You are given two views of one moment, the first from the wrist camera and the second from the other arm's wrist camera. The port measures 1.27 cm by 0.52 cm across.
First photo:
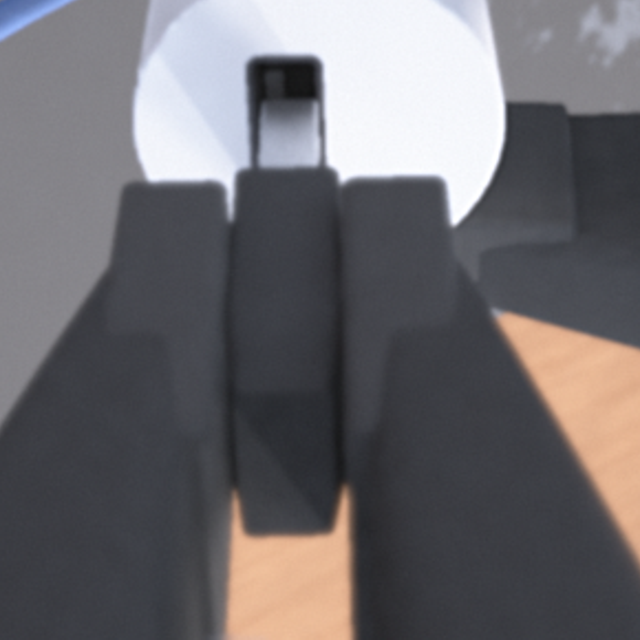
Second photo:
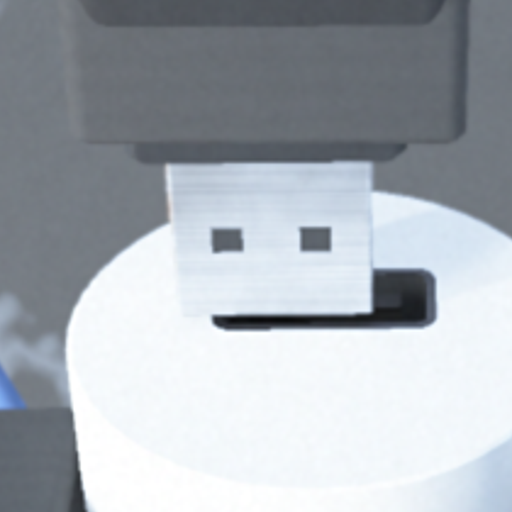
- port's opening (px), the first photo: (287, 126)
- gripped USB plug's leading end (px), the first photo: (292, 159)
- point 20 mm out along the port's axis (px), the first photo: (283, 278)
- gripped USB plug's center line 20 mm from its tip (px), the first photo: (288, 315)
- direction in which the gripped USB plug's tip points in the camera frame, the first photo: [-0.01, -0.48, 0.87]
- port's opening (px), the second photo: (324, 299)
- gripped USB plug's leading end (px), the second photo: (276, 295)
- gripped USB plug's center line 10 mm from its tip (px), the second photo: (270, 158)
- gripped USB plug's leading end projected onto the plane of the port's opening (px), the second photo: (277, 302)
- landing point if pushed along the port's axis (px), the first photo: (292, 155)
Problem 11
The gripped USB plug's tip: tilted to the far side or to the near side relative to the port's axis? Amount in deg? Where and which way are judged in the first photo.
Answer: 0 degrees
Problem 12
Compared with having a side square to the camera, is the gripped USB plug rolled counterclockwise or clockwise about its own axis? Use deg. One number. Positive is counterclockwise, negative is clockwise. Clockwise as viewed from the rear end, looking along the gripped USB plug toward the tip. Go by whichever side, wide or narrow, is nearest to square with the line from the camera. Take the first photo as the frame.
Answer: 3
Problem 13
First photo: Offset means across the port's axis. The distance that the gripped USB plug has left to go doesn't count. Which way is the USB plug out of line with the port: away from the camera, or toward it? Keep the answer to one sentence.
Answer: It is out of line away from the camera.
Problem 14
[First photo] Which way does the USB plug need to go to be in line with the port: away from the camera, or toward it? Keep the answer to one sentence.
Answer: It needs to go toward the camera.
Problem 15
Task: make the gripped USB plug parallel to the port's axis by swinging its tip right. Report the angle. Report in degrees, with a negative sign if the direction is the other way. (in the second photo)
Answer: 0
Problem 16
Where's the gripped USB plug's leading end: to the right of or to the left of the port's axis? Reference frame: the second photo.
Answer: left
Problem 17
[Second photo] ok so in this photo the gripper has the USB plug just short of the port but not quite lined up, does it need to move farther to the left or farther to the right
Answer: farther to the right
